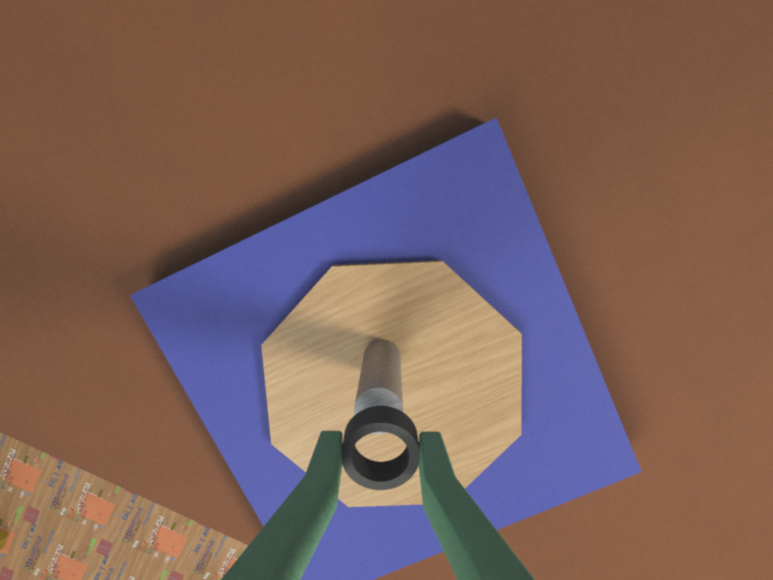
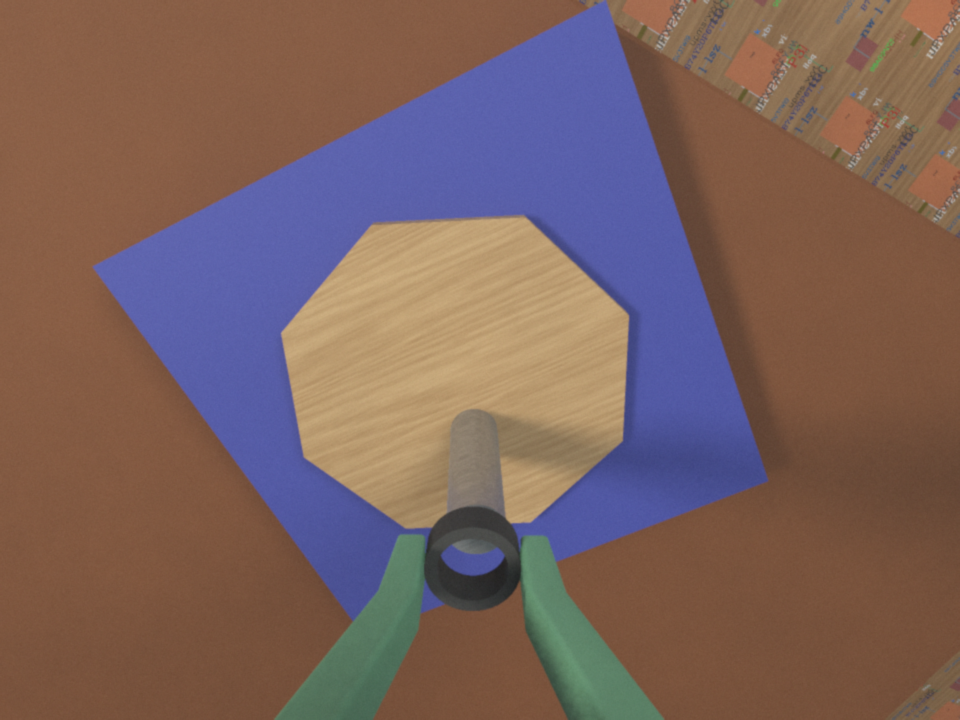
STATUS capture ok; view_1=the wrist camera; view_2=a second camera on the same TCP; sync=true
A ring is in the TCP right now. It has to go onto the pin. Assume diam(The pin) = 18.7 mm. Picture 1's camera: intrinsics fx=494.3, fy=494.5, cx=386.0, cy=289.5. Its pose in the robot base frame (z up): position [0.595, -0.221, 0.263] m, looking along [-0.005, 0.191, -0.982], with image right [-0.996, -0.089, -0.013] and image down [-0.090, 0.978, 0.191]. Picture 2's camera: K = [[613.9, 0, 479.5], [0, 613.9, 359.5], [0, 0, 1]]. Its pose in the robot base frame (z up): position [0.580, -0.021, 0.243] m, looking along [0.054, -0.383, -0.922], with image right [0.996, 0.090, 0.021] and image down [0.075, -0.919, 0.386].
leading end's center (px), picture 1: (380, 438)
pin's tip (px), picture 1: (378, 411)
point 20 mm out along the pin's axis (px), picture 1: (376, 436)
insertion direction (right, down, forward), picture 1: [0.01, -0.19, 0.98]
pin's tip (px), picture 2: (476, 529)
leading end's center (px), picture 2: (472, 546)
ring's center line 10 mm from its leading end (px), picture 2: (472, 568)
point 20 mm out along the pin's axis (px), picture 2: (477, 576)
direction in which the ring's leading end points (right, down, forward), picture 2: [0.00, -0.29, 0.96]
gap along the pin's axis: 13 mm
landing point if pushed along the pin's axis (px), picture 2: (472, 518)
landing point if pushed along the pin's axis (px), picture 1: (381, 421)
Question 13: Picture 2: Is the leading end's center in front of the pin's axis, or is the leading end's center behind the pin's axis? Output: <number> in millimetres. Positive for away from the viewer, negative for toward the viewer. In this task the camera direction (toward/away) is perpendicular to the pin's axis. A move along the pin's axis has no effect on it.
-4
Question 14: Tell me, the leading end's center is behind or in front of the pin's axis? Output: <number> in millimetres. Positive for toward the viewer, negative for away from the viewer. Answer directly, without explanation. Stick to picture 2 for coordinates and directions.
4
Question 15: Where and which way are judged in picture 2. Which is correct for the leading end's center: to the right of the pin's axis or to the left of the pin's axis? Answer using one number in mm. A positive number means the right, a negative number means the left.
-1
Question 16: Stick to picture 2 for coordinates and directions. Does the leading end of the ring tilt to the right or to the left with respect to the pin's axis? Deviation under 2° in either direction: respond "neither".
neither
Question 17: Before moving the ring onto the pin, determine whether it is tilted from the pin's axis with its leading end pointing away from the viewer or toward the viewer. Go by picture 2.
away
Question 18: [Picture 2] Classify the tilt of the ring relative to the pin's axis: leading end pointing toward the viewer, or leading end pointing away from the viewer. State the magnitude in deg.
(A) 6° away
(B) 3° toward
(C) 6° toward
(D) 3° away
A
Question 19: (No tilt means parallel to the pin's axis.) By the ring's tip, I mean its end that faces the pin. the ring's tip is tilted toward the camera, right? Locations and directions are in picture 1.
yes
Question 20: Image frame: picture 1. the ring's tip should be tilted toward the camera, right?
no
